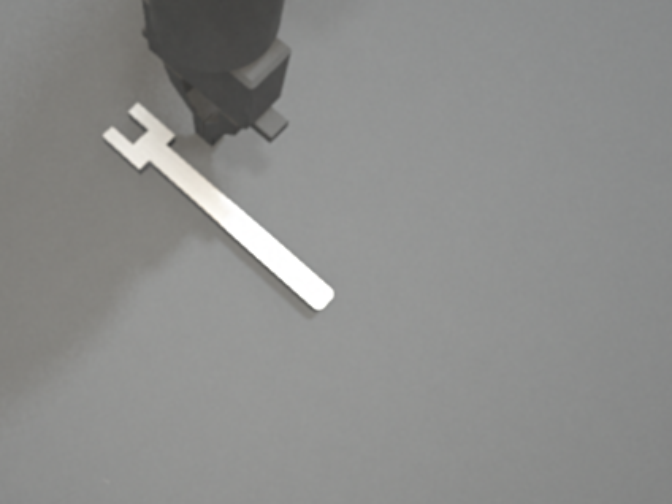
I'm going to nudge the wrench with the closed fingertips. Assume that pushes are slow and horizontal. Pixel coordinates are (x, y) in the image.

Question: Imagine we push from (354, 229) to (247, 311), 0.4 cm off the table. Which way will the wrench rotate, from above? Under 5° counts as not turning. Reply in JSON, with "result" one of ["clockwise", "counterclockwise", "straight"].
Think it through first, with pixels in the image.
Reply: In the image, it goes mostly left.
The center of mass is at (209, 201).
The push's line passes below the center of mass.
Pushing left, below the center of mass, turns it clockwise.
Answer: {"result": "clockwise"}
